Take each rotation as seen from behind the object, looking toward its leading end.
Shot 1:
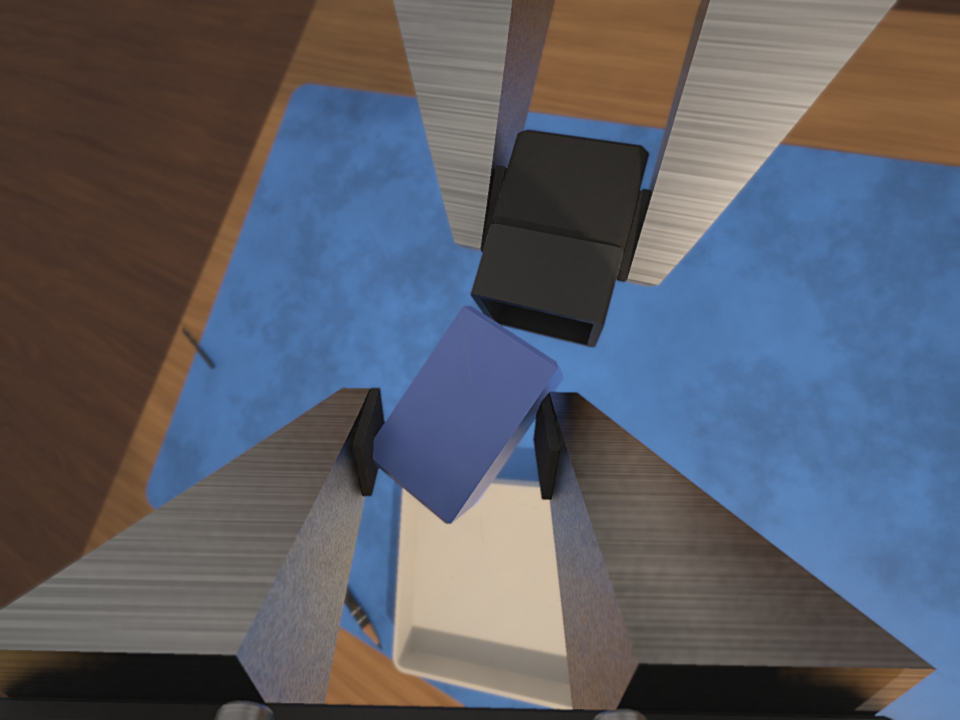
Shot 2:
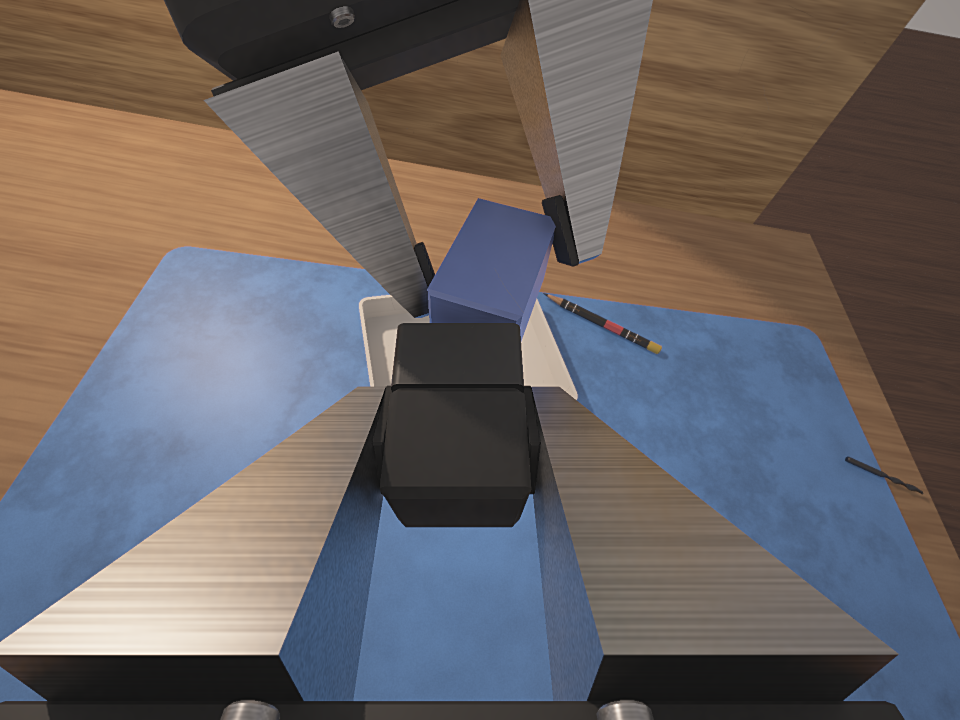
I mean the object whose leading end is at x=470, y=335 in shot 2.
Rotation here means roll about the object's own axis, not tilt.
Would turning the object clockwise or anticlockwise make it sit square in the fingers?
Clockwise

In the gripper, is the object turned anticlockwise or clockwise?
Anticlockwise
